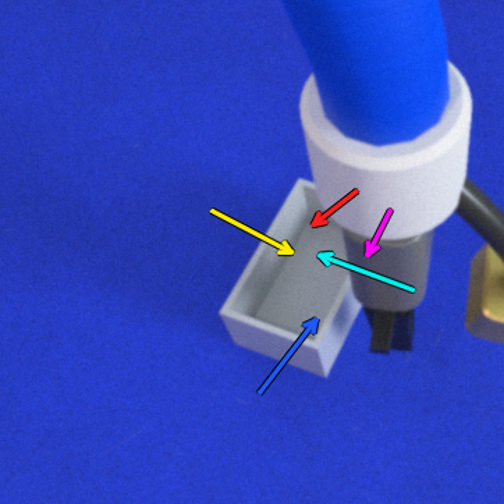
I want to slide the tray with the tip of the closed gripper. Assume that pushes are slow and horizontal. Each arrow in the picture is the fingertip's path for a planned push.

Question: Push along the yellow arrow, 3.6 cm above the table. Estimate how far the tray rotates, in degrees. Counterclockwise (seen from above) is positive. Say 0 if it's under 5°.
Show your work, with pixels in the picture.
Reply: The push goes from (212, 210) to (291, 252).
In the picture, it goes mostly right.
The center of mass is at (313, 279). Projected to the push's height, it's at (309, 263).
The push's line passes through the center of mass.
Pushing right, through the center of mass, slides it with almost no turn.
Answer: 0
